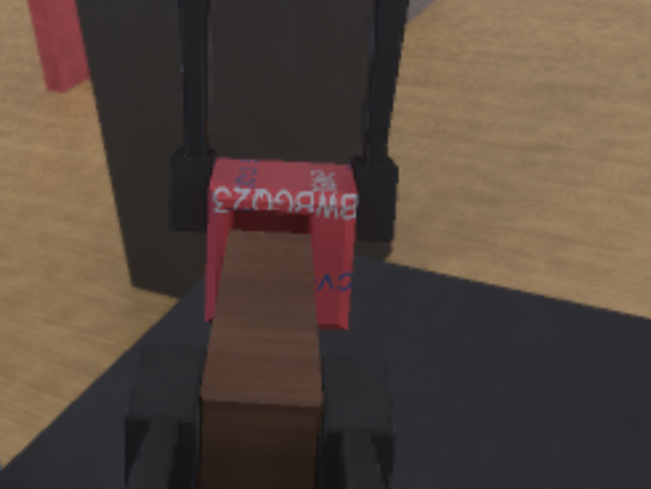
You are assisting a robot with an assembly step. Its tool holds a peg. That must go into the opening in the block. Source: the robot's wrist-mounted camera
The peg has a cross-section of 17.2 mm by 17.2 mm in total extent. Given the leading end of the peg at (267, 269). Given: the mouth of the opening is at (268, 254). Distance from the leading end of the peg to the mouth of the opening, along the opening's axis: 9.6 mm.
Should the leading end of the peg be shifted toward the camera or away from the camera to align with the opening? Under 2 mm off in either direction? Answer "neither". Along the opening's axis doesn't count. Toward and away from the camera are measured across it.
neither

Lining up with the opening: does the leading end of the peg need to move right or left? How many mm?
0.0 mm

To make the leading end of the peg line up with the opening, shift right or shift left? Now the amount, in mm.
0.0 mm

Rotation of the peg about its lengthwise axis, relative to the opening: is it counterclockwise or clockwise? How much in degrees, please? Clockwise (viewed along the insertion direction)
0°

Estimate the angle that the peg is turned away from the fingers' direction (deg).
9

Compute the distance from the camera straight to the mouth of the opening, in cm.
22.0 cm

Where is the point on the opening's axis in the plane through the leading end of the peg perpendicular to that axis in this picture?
(267, 269)

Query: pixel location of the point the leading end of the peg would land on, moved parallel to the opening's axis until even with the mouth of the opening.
(268, 254)

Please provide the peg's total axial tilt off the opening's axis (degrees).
0
